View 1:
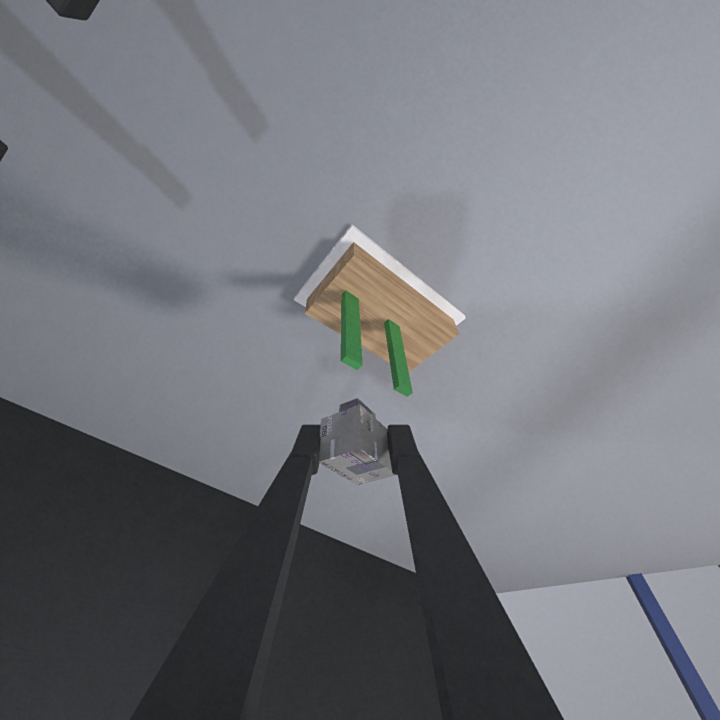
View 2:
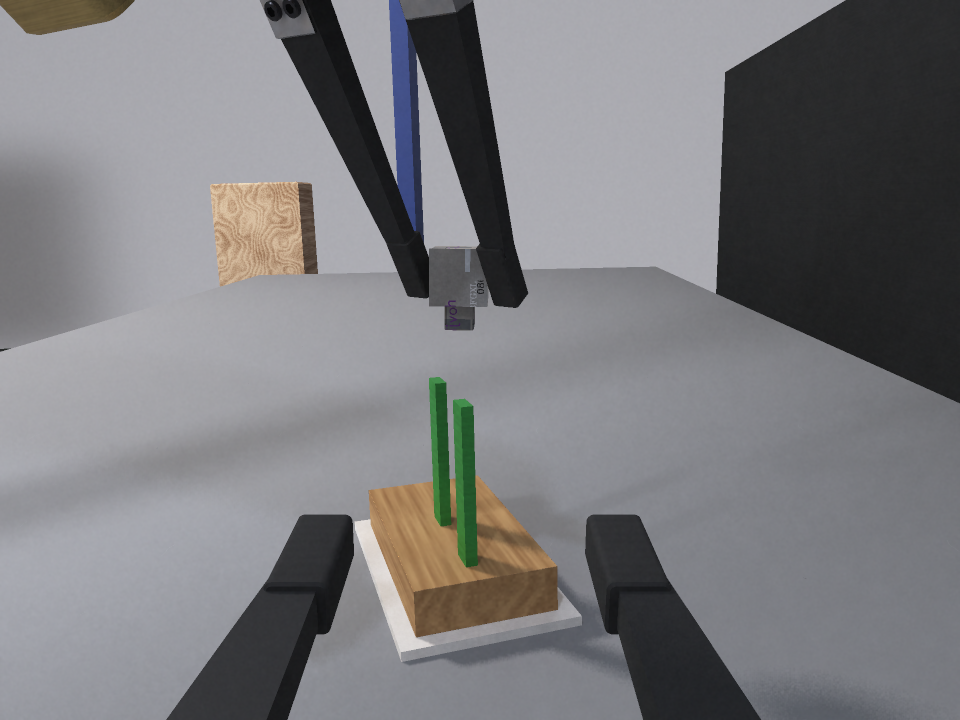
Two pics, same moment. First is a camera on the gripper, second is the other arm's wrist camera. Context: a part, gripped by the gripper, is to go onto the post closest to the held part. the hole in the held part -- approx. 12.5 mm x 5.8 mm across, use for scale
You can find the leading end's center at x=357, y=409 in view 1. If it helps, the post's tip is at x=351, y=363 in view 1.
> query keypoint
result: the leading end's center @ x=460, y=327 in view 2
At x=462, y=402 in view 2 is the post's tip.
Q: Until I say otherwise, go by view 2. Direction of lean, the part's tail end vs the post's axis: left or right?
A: Right
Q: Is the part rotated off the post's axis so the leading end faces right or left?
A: Left
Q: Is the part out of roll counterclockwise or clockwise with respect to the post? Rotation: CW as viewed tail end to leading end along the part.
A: Clockwise
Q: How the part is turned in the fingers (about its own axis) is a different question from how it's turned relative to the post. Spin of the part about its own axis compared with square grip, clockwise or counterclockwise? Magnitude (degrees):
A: Counterclockwise, 32 degrees
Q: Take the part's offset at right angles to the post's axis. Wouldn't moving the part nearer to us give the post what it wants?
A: Yes
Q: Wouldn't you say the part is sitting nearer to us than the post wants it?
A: No
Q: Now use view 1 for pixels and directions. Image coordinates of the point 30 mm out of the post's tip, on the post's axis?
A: x=352, y=408
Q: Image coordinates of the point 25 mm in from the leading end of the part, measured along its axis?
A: x=358, y=458
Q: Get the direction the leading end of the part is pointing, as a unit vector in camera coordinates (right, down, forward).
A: [-0.02, -0.73, 0.68]
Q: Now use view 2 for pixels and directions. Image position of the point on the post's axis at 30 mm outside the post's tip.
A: x=460, y=324
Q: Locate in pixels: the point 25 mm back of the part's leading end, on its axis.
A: x=460, y=260
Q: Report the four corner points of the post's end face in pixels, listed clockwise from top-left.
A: x=452, y=399, x=464, y=398, x=473, y=406, x=460, y=407
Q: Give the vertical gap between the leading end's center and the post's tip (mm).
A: 28.4 mm
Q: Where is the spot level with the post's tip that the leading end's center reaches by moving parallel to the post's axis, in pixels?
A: x=462, y=400
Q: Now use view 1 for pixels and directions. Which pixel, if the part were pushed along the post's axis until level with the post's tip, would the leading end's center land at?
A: x=356, y=367
